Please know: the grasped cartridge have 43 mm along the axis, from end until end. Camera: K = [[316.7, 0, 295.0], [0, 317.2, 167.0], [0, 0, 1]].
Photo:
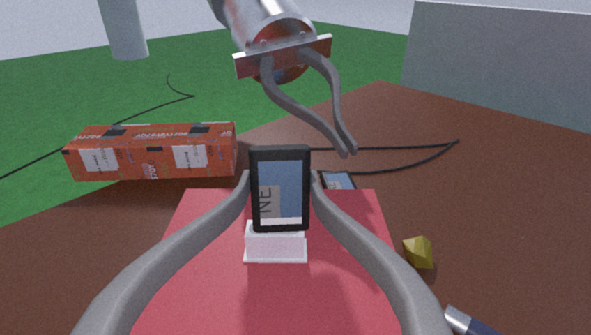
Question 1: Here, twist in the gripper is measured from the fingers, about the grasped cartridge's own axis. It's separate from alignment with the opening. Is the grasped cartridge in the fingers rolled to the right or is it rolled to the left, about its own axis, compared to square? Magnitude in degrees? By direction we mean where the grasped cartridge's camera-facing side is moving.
5° right
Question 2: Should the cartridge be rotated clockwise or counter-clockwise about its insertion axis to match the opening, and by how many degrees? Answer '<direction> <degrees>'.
clockwise 5
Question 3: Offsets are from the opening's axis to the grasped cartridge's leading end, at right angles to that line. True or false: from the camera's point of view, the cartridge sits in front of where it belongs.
True
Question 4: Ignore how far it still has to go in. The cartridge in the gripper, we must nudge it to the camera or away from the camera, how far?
Away from the camera, 21.1 mm.
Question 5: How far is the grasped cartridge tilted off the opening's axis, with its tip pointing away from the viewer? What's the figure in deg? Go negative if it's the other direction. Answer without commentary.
-10
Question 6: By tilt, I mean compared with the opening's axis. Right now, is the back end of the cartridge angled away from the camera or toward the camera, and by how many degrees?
Away from the camera, 10 degrees
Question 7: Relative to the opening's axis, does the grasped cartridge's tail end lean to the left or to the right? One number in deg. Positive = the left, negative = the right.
-1
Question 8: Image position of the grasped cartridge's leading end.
[281, 228]
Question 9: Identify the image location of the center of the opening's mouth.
[274, 227]
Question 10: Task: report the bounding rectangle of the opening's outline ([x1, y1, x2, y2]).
[249, 221, 300, 234]
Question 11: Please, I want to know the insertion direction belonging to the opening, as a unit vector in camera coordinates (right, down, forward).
[0.00, 0.84, 0.54]
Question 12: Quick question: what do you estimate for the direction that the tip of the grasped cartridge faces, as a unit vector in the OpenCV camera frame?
[0.00, 0.93, 0.38]
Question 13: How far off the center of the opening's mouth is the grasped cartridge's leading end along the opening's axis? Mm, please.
19.4 mm
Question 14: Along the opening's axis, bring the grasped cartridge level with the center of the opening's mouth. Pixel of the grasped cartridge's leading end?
[282, 254]
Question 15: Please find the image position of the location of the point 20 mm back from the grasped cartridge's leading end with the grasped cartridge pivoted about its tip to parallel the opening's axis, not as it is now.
[280, 197]
